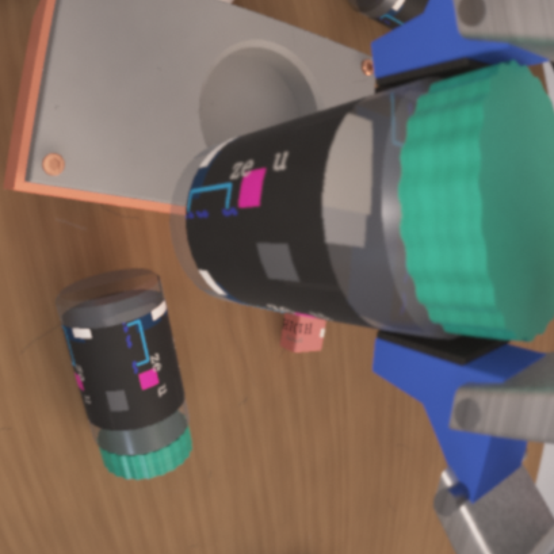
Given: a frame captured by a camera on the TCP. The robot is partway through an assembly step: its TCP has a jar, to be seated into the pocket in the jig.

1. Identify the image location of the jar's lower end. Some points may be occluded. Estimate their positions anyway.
(237, 221)
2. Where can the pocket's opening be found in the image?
(268, 115)
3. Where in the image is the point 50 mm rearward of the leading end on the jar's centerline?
(394, 211)
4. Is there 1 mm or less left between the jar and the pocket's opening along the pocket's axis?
no
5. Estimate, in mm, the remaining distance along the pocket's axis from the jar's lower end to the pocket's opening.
23.2 mm
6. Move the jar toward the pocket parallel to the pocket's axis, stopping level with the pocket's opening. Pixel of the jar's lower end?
(197, 216)
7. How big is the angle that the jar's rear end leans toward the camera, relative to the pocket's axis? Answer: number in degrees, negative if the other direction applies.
-4
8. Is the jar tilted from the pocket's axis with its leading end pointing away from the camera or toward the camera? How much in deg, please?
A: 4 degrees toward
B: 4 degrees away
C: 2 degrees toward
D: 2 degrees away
A
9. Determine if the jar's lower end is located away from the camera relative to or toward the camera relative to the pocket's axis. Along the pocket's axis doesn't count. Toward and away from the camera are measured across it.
toward
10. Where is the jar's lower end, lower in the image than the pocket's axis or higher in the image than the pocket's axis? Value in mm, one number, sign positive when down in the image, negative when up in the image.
28.9
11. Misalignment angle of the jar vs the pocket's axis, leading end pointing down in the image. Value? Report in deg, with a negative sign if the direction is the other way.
5
